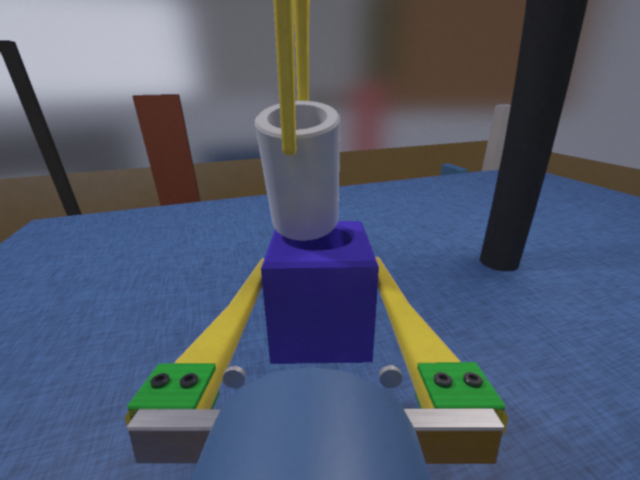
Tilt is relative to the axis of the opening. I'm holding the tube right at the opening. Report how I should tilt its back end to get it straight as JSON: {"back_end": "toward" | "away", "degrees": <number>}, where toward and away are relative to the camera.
{"back_end": "away", "degrees": 22}
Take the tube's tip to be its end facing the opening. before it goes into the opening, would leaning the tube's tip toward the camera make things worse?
no
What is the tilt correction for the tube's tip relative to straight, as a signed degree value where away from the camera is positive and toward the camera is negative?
-22°
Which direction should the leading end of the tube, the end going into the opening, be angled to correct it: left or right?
left
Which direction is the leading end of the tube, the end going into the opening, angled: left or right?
right
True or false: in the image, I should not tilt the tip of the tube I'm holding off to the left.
False
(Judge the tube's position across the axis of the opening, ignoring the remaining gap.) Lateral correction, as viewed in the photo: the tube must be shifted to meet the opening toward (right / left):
Right
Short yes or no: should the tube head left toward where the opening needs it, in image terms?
No
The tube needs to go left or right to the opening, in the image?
Right
